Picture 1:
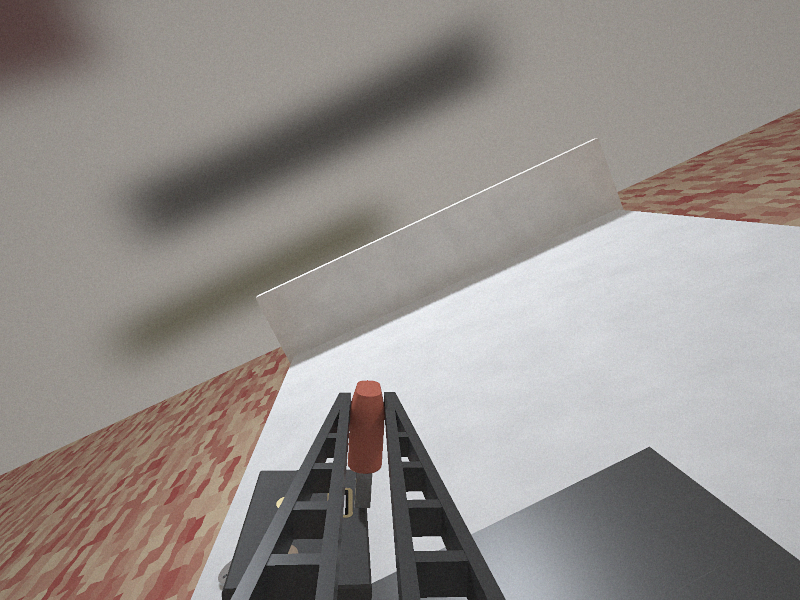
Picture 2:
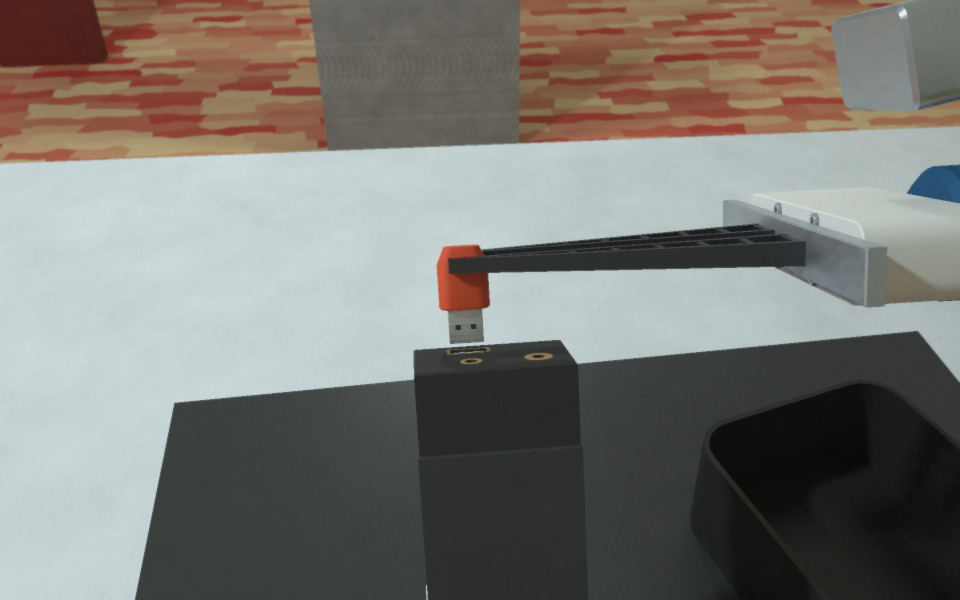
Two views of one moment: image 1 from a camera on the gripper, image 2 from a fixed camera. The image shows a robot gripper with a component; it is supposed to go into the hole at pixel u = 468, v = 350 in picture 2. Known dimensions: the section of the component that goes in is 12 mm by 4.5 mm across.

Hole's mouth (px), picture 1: (339, 502)
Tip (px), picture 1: (362, 496)
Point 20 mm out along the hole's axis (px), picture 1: (340, 438)
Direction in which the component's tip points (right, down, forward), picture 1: [-0.06, 0.98, 0.19]
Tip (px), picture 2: (466, 341)
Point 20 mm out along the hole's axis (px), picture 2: (465, 293)
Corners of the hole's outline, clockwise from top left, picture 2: (449, 350), (486, 347), (487, 351), (450, 353)
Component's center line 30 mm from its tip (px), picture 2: (461, 256)
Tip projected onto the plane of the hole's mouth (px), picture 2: (467, 346)
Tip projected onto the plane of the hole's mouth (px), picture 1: (362, 501)
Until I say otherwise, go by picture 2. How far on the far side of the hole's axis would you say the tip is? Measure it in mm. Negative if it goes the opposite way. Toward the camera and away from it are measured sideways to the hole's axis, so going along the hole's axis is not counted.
6.6
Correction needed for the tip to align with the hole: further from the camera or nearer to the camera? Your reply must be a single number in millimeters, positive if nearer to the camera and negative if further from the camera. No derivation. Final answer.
6.6
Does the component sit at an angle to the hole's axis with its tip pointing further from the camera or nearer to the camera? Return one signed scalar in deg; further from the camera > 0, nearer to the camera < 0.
-2
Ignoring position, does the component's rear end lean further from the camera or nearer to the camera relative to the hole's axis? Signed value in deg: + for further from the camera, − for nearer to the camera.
2
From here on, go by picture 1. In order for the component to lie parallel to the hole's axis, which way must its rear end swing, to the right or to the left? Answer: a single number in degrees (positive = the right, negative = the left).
-2
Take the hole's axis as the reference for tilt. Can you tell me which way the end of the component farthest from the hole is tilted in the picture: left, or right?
Right
